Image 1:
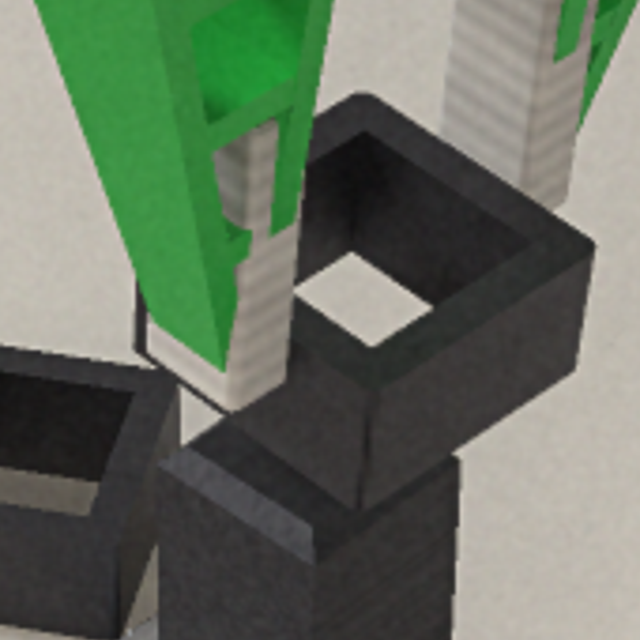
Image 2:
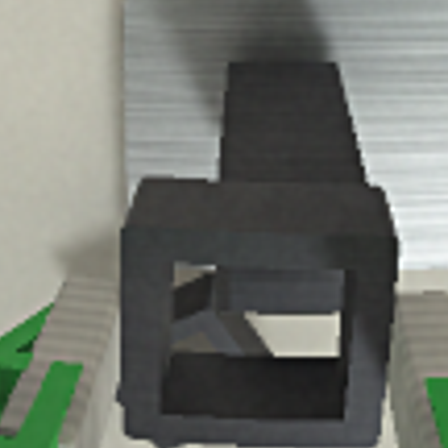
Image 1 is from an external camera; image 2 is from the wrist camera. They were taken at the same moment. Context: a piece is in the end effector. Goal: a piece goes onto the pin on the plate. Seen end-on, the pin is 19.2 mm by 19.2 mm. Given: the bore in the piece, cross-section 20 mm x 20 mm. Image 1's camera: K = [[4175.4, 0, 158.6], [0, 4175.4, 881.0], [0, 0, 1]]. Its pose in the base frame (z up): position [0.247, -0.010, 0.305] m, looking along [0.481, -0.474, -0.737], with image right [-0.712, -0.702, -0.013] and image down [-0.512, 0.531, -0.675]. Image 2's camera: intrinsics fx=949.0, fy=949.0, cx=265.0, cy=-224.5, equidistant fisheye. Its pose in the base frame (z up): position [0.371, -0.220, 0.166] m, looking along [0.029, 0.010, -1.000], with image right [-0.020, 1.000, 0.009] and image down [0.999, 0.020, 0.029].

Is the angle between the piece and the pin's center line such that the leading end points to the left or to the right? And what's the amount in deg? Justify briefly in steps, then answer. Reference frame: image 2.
Leading end at (257, 287)
10 mm back along its center line: (256, 329)
If it were straight, that would be at (258, 334)
The difference has a component of 1.9 px to the left
At about 9.27 px/mm, that's 1.9 / 9.27 = 0.2 mm
Its back end leans asin(0.2 / 10) = 1° that way, so its leading end points to the right
Final answer: Right, 1°

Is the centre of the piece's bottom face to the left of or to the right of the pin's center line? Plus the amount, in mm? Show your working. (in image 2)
Leading end at (257, 287), pin at (291, 262)
Gap along the axis ≈ 8.1 mm
Pushed straight on, it lands at (257, 253)
Its miss has a component of 33.5 px to the left
Scale that way ≈ 7.99 px/mm
Offset = 33.5 / 7.99 = 4.2 mm
Final answer: Left, 4.2 mm

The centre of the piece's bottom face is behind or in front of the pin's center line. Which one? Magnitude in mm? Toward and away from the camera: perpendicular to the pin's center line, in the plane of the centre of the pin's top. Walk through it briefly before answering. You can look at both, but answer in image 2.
Image 2: leading end at (257, 287), pin at (291, 262)
Image 1: leading end at (354, 358), pin at (309, 444)
Let g be the gap along the axis, d the offset away from image 2's camera, and s the offset to the right in image 2
s ≈ -4.2 mm
In image 2 it looks 2.8 mm out along the axis: 0.52 g + 0.86 d + 0.03 s = 2.8
In image 1 it looks 7.6 mm out along the axis: 0.75 g + 0.42 d - 0.51 s = 7.6
Solving: g = 8.1 mm, d = -1.5 mm
Final answer: In front, 1.5 mm

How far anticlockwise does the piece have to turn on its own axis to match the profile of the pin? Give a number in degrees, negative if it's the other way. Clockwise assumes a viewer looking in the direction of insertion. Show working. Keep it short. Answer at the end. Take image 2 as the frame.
Across its leading end, its midline runs from (138, 279) to (377, 289)
Matched to the pin, that would run from (138, 281) to (377, 287)
So it's rolled about 1° clockwise
Final answer: 1

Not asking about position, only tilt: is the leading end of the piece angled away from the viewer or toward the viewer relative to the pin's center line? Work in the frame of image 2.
Away

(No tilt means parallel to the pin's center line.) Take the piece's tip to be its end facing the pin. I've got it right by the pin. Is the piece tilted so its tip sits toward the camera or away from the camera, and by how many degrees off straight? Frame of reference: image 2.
Tip away from the camera, 4°
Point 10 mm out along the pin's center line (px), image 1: (310, 357)
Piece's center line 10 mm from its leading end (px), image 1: (364, 270)
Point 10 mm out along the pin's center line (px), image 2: (294, 304)
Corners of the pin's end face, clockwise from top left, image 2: (231, 210), (355, 211), (348, 310), (230, 309)
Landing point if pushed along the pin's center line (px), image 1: (352, 428)
